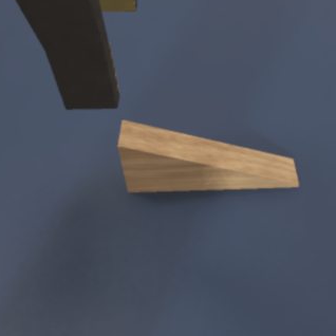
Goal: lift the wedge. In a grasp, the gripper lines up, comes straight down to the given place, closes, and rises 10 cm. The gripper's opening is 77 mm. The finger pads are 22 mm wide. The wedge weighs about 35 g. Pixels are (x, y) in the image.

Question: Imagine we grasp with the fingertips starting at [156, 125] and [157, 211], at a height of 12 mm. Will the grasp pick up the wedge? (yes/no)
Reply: yes
